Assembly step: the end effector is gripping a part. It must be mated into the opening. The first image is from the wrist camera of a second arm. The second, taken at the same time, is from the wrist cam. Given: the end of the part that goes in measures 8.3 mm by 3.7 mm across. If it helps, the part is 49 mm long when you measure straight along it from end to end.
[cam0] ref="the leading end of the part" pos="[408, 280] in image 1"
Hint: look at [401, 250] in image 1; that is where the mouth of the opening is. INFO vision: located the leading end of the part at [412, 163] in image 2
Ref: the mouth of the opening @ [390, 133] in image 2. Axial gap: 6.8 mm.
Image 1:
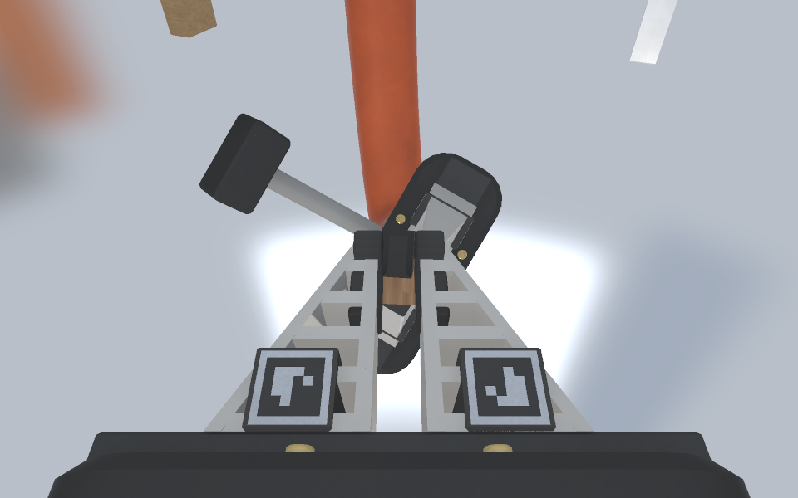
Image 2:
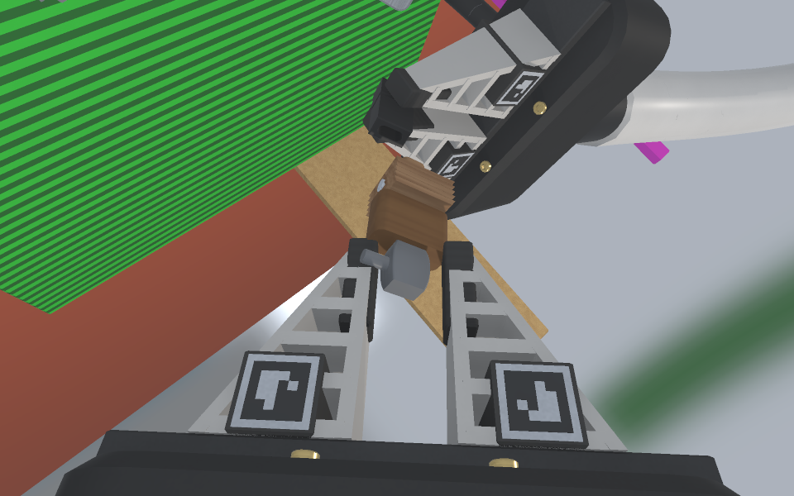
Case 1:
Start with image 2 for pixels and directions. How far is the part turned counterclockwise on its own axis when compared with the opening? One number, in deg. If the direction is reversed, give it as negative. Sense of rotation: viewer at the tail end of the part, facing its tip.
-1
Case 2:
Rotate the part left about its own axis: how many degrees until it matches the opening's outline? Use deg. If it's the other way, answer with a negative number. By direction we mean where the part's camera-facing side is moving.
+1
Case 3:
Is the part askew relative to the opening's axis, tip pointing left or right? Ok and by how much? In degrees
1° right
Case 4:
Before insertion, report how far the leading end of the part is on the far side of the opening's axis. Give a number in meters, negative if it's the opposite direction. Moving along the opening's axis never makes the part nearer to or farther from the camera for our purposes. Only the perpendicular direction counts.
+0.0061
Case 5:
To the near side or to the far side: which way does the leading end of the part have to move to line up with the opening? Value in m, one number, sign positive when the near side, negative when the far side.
+0.0061
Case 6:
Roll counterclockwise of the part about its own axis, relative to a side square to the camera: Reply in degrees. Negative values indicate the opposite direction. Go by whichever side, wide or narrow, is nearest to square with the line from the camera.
-26
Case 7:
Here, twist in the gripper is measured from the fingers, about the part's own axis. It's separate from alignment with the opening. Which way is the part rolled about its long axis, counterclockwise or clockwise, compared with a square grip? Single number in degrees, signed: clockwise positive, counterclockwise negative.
+28
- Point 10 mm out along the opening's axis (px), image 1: [403, 249]
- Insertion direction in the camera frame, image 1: [-0.05, 0.03, -1.00]
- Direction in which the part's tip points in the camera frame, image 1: [-0.05, 0.05, -1.00]
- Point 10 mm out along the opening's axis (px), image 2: [388, 153]
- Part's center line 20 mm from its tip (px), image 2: [409, 208]
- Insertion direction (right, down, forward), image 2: [0.05, -0.78, 0.62]
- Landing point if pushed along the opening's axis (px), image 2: [413, 150]
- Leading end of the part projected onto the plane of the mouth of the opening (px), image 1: [407, 282]
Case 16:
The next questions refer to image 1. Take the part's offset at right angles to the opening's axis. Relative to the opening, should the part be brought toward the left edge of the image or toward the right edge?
It should be brought toward the left edge.
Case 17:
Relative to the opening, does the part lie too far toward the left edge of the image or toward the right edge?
It lies too far toward the right edge.
